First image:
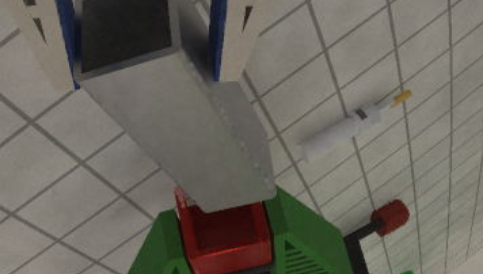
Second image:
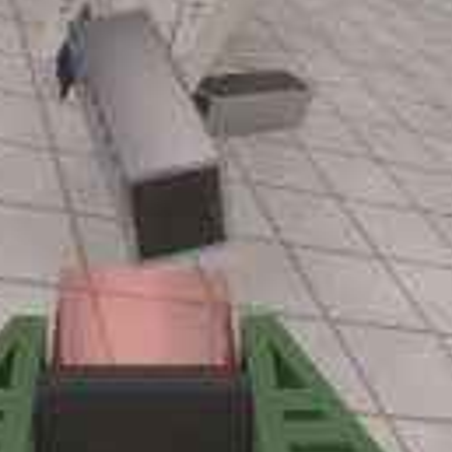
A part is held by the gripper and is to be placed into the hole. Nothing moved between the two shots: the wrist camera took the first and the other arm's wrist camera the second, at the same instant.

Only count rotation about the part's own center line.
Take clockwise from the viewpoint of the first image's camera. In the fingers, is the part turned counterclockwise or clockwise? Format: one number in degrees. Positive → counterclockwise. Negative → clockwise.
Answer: 0

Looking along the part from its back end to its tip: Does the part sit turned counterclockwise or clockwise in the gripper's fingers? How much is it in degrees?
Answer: 0°

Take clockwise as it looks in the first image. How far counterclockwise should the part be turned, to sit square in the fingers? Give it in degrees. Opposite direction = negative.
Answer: 0

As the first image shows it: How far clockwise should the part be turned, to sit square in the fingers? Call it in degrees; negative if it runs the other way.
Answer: 0
